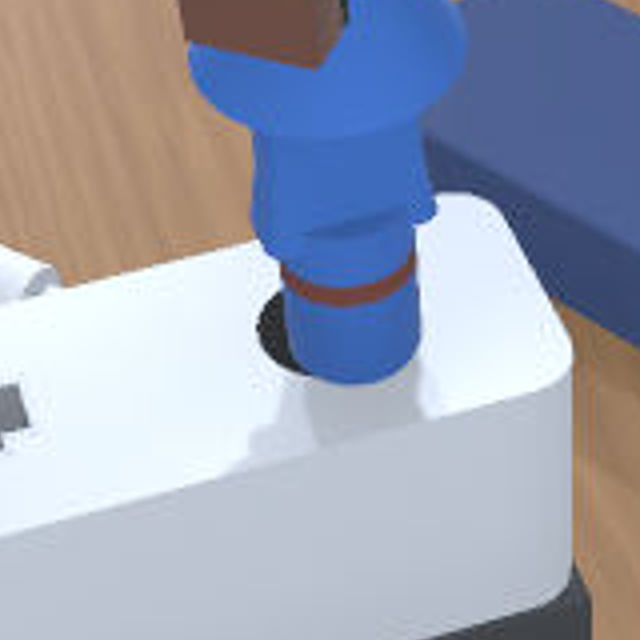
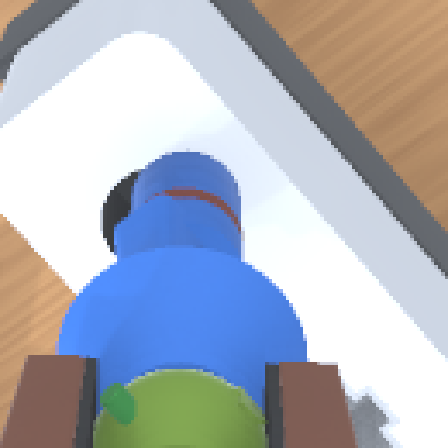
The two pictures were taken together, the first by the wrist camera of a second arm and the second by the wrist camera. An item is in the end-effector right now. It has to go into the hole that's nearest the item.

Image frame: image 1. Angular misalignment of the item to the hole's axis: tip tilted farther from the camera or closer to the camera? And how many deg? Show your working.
If it were straight, the item would be seen about 45° from end-on
It's seen about 45° from end-on
Its tail end leans 45 - 45 = 0°
Answer: 0°
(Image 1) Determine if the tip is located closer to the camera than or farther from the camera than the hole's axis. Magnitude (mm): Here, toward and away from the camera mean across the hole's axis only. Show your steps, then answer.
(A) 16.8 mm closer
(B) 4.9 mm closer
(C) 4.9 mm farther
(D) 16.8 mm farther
Image 1: tip at [355, 339], hole at [330, 324]
Image 2: tip at [186, 199], hole at [161, 221]
Let g be the gap along the axis, d the offset away from image 1's camera, and s the offset to the right in image 1
s ≈ 2.6 mm
In image 1 it looks -1.8 mm out along the axis: 0.71 g + 0.7 d = -1.8
In image 2 it looks 3.0 mm across the axis (right is positive): -0.87 d - 0.5 s = 3.0
Solving: g = 2.3 mm, d = -4.9 mm
Answer: B
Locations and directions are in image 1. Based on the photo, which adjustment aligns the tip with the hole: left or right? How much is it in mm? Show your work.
Tip at [355, 339], hole at [330, 324]
Gap along the axis ≈ 2.4 mm
Pushed straight in, it lands at [356, 355]
Its miss has a component of 24.0 px right
Scale that way ≈ 9.1 px/mm
Offset = 24.0 / 9.1 = 2.6 mm
Answer: 2.6 mm left
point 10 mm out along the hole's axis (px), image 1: [325, 259]
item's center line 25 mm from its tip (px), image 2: [183, 289]
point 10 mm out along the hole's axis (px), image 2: [158, 255]
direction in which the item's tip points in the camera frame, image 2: [0.02, -0.27, 0.96]
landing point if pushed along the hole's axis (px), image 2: [186, 191]
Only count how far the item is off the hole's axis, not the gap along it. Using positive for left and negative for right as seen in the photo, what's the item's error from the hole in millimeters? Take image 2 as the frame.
-3.1 mm
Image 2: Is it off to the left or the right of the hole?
right
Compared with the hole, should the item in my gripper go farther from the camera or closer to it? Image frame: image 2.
It should go farther from the camera.
